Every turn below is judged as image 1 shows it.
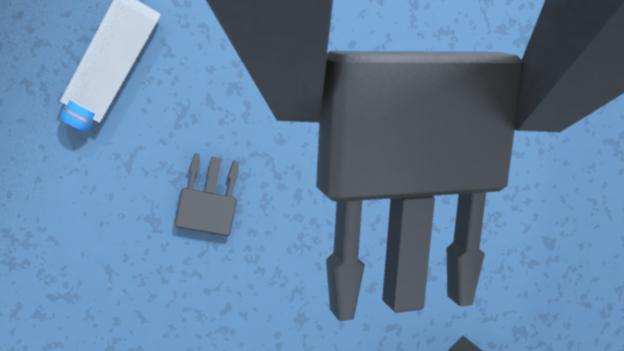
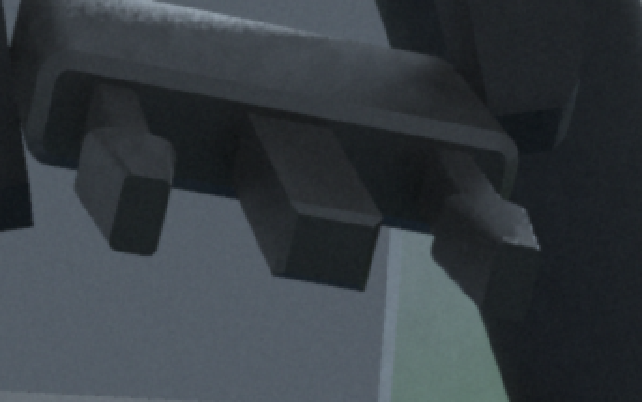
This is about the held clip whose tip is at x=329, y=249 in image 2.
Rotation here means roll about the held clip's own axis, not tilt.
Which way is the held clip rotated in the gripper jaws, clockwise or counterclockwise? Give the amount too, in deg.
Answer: Counterclockwise, 19°
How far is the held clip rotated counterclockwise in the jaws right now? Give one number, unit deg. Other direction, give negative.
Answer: +19
